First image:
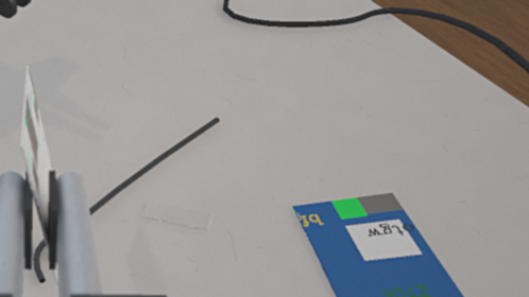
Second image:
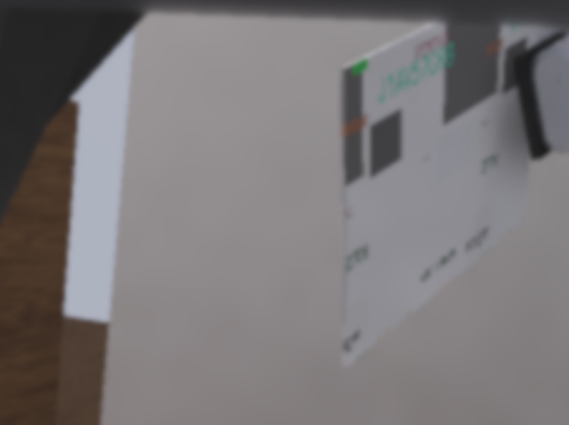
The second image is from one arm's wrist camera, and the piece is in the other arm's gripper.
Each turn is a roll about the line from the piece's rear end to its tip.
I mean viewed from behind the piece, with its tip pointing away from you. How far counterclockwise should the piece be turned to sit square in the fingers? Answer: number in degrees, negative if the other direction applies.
-13

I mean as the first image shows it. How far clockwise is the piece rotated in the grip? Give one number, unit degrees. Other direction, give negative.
-13
